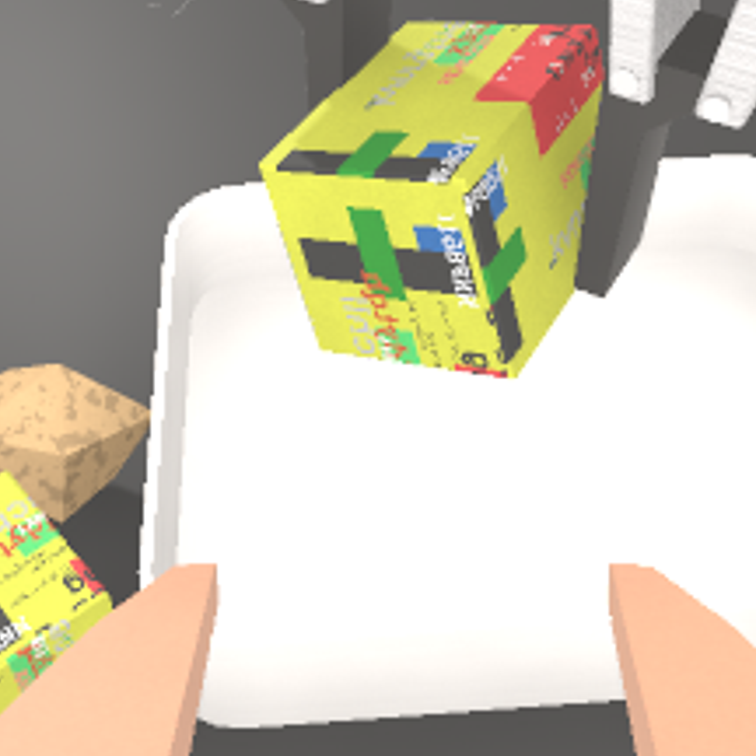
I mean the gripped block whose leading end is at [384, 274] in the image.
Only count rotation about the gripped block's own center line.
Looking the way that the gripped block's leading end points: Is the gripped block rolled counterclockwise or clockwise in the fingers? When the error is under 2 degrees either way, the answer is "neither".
clockwise
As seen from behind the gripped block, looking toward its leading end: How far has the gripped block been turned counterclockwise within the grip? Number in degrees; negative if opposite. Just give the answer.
-17
